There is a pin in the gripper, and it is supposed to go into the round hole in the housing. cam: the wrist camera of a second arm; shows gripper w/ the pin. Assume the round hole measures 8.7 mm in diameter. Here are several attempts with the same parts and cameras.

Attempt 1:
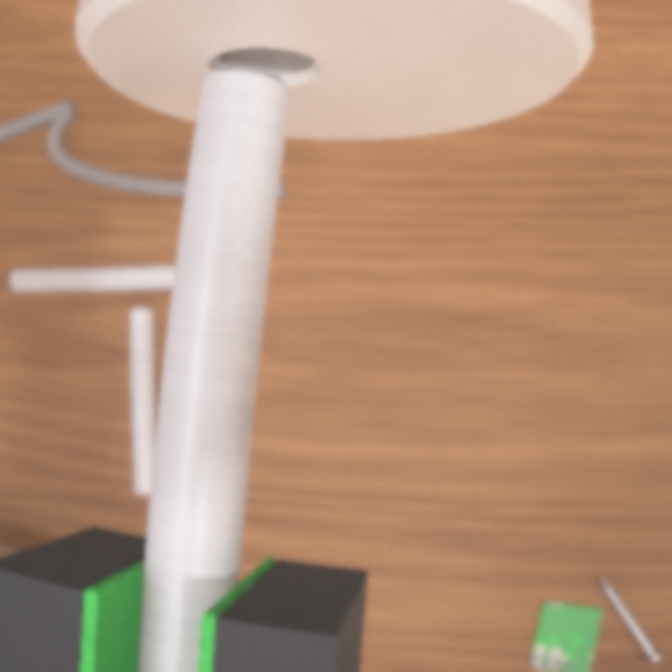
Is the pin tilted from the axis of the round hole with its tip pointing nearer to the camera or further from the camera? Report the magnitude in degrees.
nearer, 1°
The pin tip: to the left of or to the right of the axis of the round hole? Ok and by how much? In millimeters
left, 2 mm
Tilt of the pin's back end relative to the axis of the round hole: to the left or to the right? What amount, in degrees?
left, 5°
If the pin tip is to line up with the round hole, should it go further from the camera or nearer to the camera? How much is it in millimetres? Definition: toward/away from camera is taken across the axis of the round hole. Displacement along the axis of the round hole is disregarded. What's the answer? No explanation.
nearer, 2 mm
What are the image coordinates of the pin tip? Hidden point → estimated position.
[248, 78]
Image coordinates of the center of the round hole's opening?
[266, 68]
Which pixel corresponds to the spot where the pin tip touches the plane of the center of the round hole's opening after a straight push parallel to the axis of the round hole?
[248, 74]

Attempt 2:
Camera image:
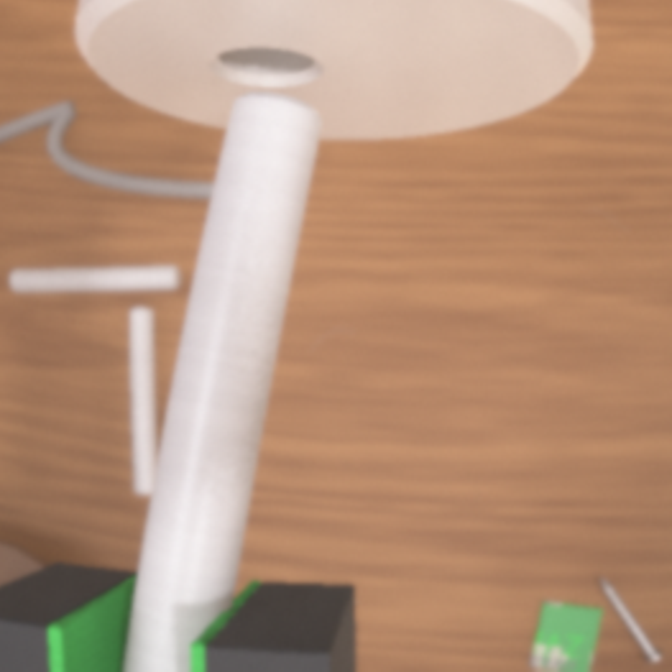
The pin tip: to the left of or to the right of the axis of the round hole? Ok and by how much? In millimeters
right, 1 mm
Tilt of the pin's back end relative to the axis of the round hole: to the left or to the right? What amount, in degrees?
left, 10°
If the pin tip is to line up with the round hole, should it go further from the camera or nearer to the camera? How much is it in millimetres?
nearer, 1 mm
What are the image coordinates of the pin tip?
[279, 105]
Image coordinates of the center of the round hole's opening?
[266, 68]
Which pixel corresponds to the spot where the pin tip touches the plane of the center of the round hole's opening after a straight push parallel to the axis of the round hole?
[280, 70]

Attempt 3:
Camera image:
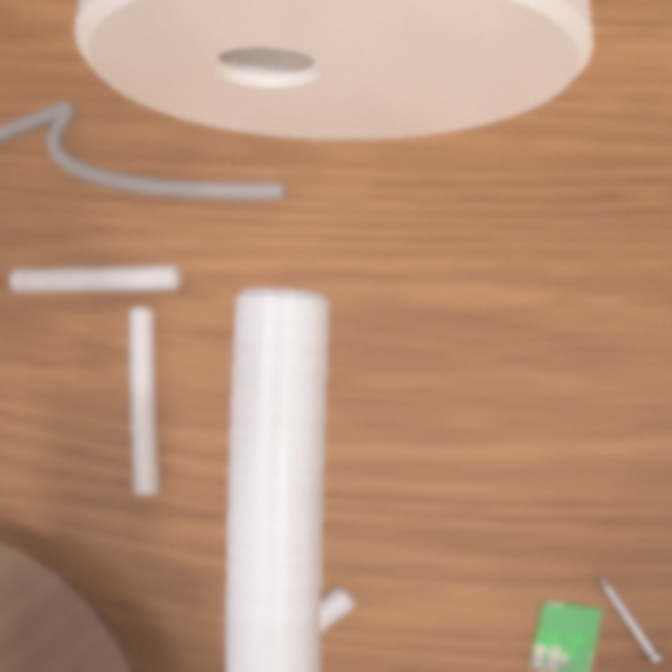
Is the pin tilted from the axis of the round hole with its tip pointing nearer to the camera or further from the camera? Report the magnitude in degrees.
nearer, 1°
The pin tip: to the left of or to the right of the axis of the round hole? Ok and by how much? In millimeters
right, 2 mm
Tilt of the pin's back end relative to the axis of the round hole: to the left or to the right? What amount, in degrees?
left, 2°
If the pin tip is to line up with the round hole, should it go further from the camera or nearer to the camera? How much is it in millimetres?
nearer, 3 mm
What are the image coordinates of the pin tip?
[283, 293]
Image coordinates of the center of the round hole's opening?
[266, 68]
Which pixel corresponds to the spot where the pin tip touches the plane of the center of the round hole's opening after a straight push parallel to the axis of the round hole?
[288, 79]

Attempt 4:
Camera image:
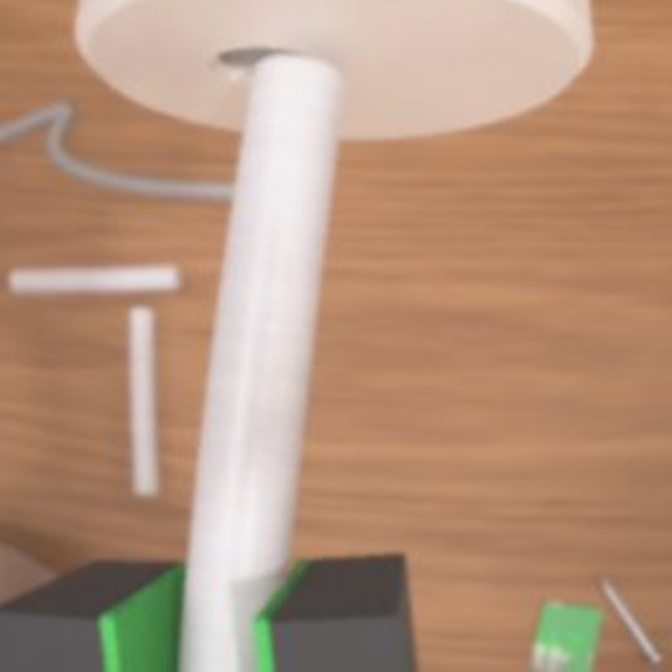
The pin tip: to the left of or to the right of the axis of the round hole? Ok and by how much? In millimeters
right, 3 mm
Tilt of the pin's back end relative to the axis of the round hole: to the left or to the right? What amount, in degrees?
left, 6°
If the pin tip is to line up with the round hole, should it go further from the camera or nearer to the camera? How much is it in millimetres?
further, 2 mm
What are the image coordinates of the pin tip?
[301, 67]
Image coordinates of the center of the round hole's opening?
[266, 68]
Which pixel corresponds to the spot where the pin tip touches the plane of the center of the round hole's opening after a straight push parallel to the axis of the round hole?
[301, 61]

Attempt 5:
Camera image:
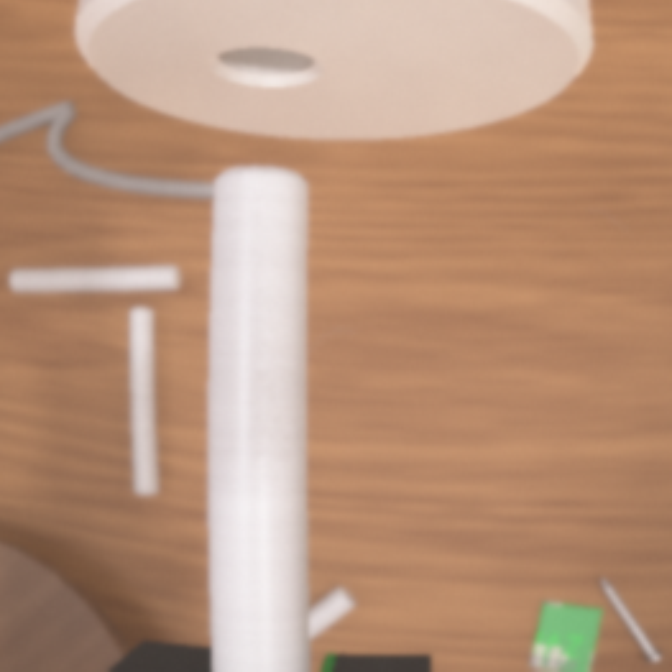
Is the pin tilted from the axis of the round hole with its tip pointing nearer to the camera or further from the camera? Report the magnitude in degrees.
0°
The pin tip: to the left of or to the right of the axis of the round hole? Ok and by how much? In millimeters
0 mm
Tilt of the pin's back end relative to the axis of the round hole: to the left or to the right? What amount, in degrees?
0°
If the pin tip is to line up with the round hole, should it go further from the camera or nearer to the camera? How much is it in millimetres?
0 mm
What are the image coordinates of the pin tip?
[261, 175]
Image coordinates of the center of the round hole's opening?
[266, 68]
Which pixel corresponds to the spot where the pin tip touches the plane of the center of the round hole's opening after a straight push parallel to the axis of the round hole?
[266, 68]

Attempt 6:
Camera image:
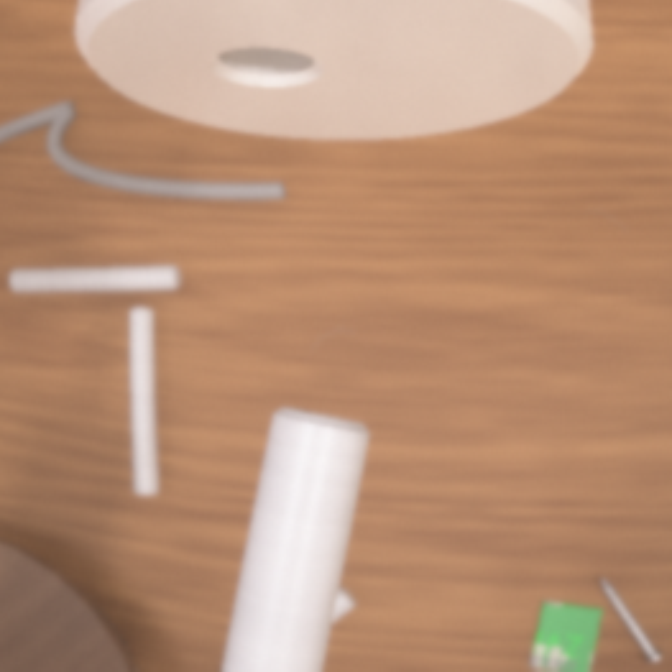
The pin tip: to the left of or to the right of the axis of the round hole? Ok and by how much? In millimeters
right, 5 mm
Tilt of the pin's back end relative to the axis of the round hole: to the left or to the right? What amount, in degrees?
left, 12°
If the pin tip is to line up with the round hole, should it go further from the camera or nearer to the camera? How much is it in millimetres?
0 mm
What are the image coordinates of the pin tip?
[323, 415]
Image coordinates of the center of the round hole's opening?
[266, 68]
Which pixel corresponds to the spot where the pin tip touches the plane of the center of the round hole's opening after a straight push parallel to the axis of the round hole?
[326, 70]

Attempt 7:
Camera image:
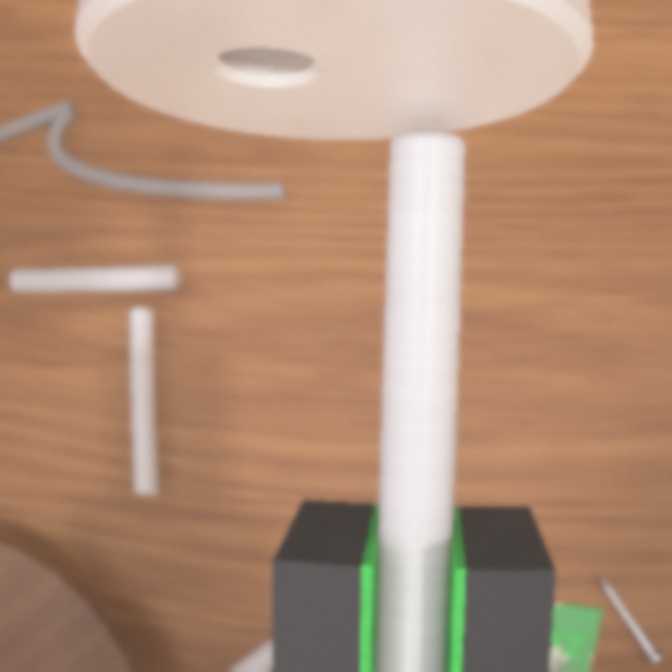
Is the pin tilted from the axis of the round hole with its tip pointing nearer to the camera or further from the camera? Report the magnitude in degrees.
nearer, 9°
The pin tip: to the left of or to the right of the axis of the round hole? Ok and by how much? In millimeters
right, 16 mm
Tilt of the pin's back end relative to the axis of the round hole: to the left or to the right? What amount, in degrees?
left, 2°
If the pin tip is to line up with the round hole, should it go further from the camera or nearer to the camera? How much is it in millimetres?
nearer, 20 mm
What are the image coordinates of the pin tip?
[428, 136]
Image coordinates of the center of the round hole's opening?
[266, 68]
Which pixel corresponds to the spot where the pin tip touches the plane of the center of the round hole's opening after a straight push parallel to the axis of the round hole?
[427, 130]
